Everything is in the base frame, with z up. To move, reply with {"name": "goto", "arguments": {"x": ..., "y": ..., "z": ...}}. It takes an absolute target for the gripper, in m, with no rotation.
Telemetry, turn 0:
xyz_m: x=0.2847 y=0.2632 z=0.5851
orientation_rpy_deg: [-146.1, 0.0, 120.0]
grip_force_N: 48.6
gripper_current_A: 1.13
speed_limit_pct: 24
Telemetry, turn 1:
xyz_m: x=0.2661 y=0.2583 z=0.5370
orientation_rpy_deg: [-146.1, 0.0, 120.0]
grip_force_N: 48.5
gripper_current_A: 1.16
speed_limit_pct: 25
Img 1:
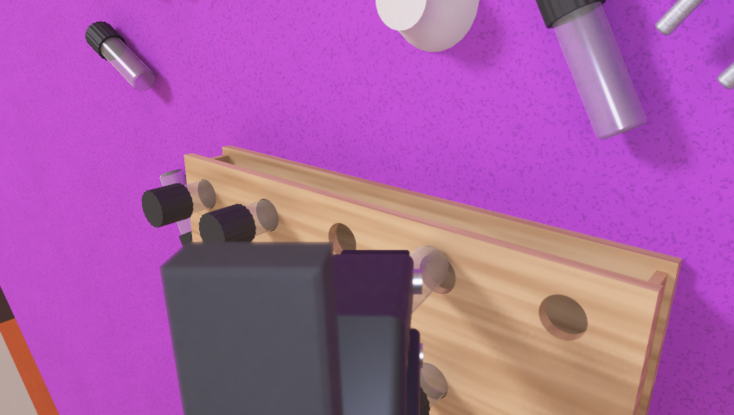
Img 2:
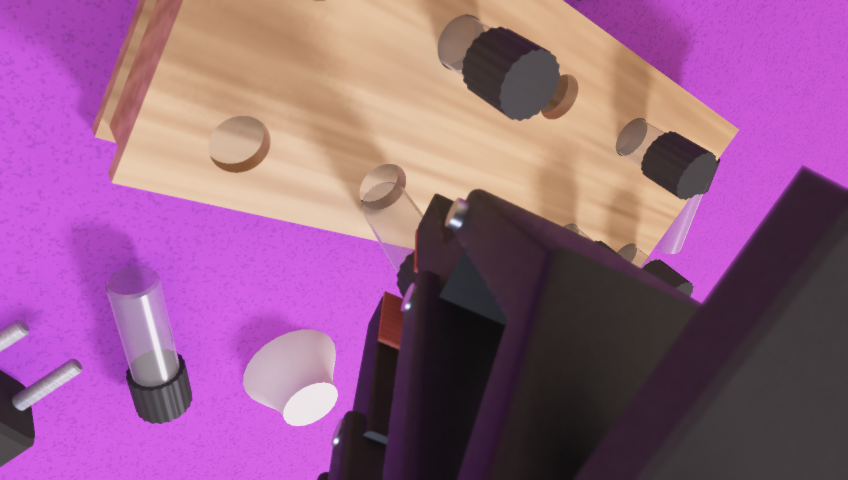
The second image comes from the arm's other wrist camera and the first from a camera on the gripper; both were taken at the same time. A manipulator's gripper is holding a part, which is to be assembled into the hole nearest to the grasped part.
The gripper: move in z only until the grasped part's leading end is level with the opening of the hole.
{"name": "goto", "arguments": {"x": 0.2661, "y": 0.2583, "z": 0.5358}}

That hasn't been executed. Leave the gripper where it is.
{"name": "goto", "arguments": {"x": 0.2661, "y": 0.2583, "z": 0.5370}}
